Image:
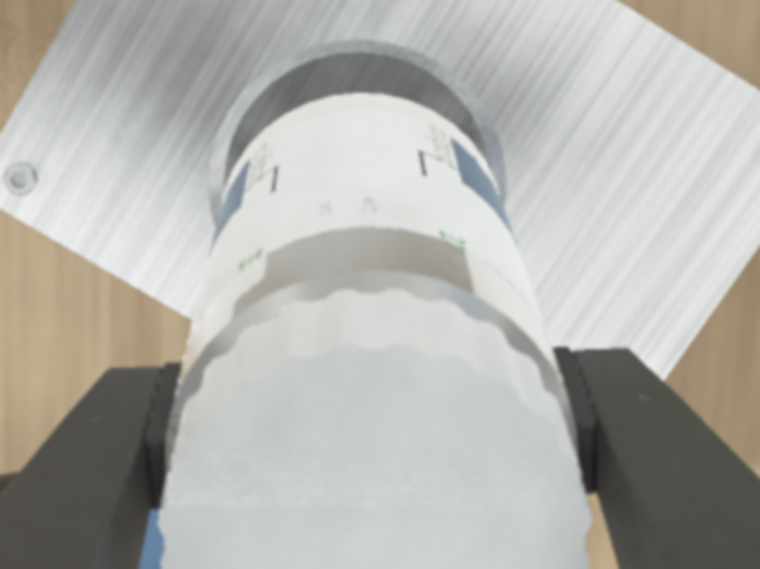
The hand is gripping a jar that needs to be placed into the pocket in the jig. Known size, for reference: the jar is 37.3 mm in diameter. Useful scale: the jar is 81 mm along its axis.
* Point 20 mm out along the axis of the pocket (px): (358, 221)

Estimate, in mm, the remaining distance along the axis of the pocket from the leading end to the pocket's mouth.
Unclear from nearly end-on: about 0 to 20 mm. A side view would help.

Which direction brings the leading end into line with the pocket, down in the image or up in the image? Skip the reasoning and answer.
Up
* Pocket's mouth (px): (357, 188)
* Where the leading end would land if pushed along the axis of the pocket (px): (359, 199)

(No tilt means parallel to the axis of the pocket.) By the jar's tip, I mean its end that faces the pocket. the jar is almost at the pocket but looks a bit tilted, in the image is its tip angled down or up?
its tip is angled up.

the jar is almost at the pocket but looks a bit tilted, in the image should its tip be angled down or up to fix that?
its tip should be angled down.
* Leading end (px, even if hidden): (360, 227)
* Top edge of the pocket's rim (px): (358, 54)
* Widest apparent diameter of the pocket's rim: 269 px
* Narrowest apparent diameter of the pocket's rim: 262 px
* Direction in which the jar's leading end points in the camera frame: [0.02, -0.34, 0.94]
